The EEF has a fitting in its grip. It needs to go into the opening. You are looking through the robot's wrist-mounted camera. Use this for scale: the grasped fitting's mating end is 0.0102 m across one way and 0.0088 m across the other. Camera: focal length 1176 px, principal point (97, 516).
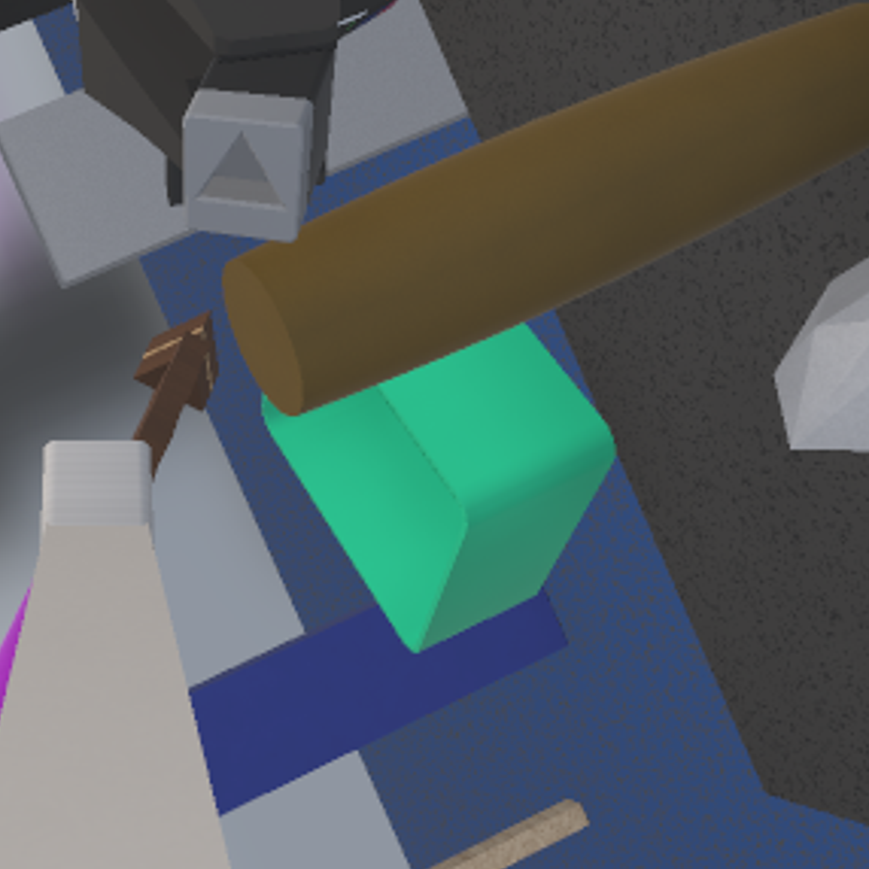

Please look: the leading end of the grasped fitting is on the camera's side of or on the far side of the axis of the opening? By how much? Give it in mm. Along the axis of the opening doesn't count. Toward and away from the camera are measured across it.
6.6 mm to the far side

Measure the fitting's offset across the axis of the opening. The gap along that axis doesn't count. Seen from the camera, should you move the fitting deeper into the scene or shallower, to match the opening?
Shallower

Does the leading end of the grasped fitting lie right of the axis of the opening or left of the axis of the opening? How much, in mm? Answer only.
2.4 mm right

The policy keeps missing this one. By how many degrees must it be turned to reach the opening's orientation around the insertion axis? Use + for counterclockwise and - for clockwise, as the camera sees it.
22°

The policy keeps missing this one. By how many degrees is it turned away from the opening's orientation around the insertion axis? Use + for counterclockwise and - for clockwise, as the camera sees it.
-22°

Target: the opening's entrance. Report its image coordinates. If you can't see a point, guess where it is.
(240, 181)

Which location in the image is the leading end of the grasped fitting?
(194, 338)

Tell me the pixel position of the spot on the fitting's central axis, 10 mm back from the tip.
(173, 385)

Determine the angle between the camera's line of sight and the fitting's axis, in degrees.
41

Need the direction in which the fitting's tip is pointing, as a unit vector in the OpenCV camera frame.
[0.32, -0.71, 0.63]

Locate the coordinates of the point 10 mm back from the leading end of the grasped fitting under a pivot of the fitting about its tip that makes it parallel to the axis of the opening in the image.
(174, 387)

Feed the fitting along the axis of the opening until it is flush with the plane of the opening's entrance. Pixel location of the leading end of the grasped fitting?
(241, 222)

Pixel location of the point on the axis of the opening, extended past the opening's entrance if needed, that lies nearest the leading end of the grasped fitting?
(192, 296)
